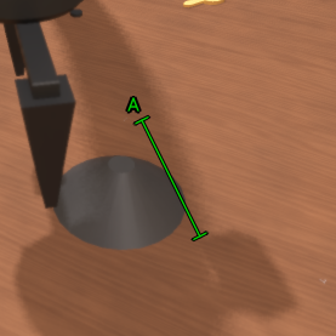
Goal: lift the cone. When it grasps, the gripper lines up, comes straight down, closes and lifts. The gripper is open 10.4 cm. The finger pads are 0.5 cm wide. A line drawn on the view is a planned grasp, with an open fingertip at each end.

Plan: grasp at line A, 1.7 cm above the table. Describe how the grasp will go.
The fingers miss it, and close on air.
